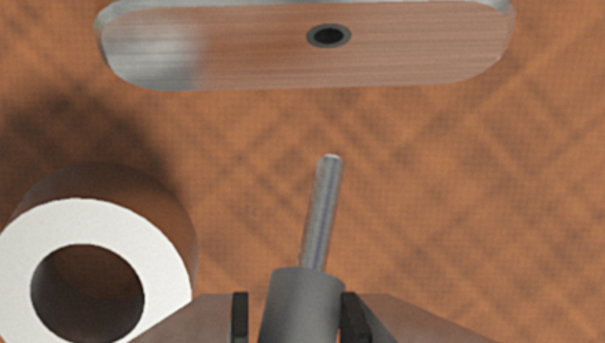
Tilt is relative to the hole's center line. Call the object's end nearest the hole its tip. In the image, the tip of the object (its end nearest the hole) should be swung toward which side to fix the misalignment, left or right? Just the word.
left
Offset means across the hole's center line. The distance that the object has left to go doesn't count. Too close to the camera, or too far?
Too close.
